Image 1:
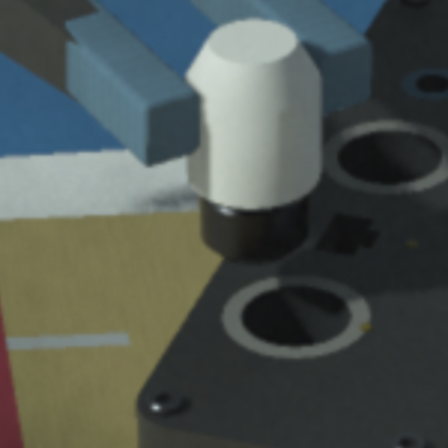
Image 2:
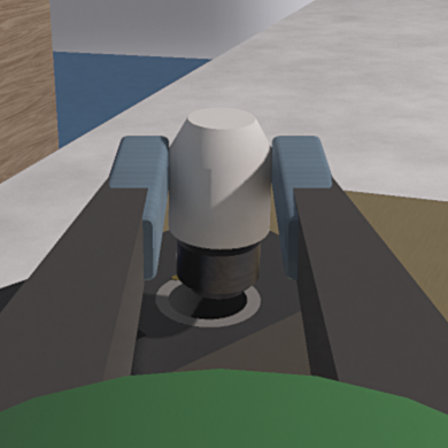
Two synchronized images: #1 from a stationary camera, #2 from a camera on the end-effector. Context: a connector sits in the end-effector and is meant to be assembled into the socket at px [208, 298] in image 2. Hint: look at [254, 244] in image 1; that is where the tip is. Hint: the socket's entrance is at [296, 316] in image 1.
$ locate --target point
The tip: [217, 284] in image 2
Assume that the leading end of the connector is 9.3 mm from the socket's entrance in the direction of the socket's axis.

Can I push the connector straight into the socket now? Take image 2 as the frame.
No. Shift the connector 0.21 cm left and 1.00 cm farther from the camera. Then guide it straight in.
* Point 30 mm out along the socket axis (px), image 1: [295, 161]
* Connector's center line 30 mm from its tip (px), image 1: [252, 88]
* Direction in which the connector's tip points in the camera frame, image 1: [0.06, 0.77, 0.63]
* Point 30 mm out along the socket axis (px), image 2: [210, 178]
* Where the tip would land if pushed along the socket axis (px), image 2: [216, 322]
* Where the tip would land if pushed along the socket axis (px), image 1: [255, 291]
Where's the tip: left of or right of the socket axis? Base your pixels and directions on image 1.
Left
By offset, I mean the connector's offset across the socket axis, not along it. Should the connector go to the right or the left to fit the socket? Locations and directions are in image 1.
It should go to the right.
